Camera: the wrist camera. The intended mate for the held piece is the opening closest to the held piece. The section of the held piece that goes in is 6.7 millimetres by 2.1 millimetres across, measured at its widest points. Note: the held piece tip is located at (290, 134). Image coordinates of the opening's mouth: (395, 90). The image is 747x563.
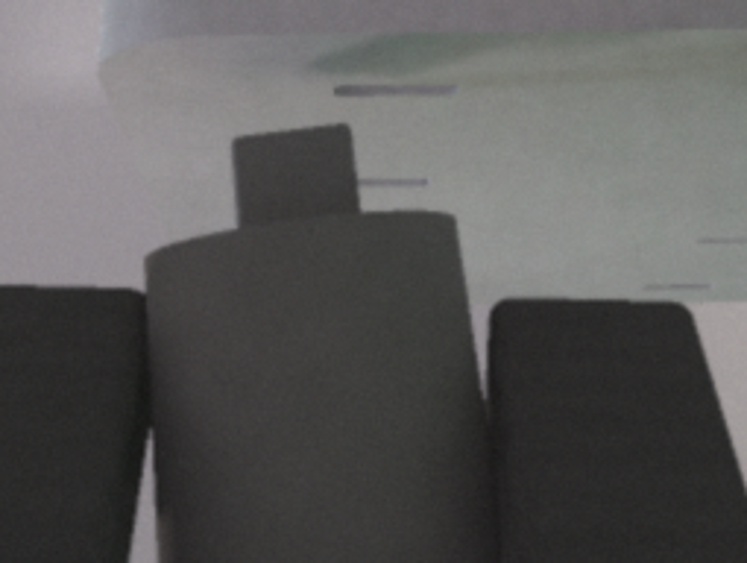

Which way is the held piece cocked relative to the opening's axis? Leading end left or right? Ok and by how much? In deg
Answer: 6° left
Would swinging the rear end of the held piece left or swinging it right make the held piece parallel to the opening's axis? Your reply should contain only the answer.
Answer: left
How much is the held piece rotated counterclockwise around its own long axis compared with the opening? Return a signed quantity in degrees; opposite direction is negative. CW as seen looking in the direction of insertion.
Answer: 0
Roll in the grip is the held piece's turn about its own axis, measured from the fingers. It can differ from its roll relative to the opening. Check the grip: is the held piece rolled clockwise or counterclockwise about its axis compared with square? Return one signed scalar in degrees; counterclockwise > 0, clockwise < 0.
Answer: 0
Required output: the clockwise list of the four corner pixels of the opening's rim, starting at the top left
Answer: (334, 85), (459, 84), (455, 95), (333, 96)
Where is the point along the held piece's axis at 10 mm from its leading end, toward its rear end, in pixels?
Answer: (310, 336)
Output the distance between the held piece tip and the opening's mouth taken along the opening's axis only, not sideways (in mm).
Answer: 2.3
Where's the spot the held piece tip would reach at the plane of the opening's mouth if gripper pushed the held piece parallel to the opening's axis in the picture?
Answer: (290, 91)
